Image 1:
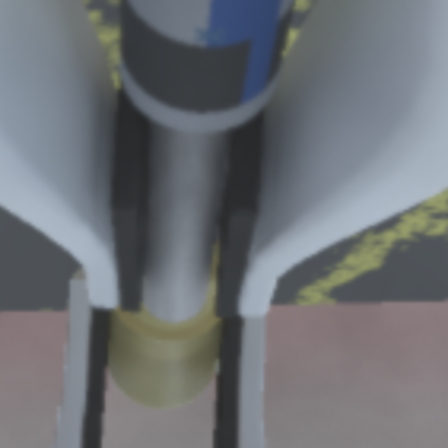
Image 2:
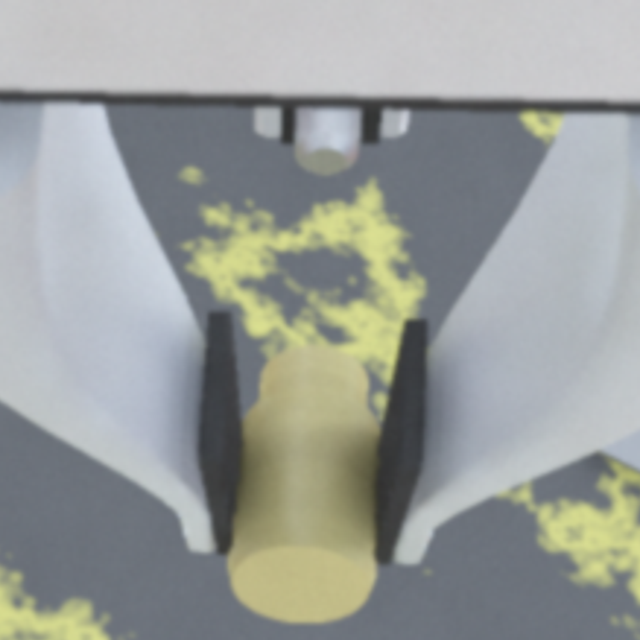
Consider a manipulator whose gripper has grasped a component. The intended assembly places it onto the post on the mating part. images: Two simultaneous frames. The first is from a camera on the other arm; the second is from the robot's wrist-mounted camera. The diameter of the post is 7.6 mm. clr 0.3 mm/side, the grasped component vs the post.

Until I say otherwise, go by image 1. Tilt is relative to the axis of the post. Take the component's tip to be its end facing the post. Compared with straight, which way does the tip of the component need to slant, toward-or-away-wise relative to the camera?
Toward the camera

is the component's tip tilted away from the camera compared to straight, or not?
yes

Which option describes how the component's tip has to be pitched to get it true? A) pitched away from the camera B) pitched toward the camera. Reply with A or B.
B

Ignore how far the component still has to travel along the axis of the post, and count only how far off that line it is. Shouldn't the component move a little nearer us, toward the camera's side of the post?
Yes

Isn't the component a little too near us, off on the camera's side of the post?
No

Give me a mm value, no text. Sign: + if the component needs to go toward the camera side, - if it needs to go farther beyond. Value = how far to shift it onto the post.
14
